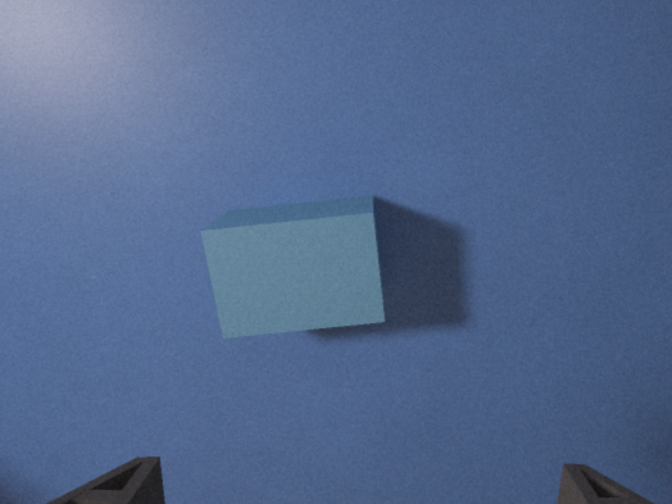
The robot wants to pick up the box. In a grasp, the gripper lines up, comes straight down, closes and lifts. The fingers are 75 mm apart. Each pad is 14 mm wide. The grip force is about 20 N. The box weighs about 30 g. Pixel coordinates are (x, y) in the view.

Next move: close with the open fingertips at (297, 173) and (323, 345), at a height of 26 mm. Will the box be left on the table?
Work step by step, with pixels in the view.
Way in: clear.
The fingers overlap it by 16 mm from their tips.
Width at the pads: 43 mm
Once gripped, the pads press on it head-on.
Weight: about 30 g
Center of mass: (302, 262), 5 mm horizontally from the middle of where it's gripped
The pads can hold that.
Answer: No.
